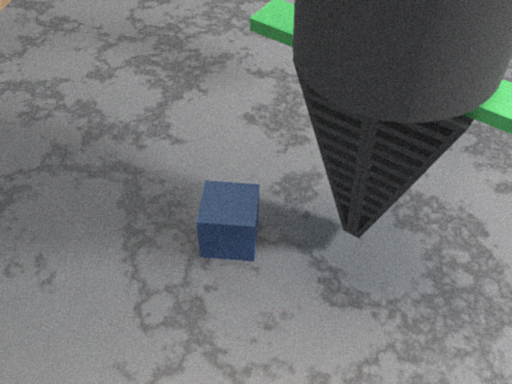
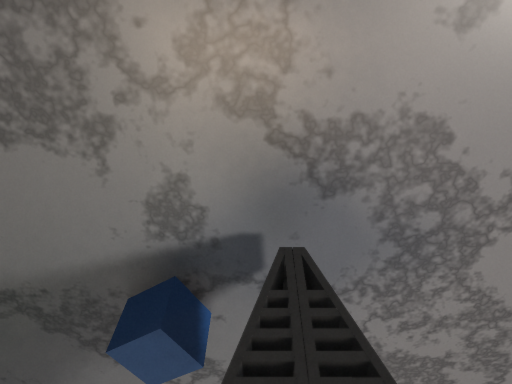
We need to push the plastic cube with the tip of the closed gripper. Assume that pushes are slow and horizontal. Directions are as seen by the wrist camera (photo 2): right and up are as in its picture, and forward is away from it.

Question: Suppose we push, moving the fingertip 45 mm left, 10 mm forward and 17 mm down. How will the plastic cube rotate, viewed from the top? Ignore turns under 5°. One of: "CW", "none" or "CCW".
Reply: CCW
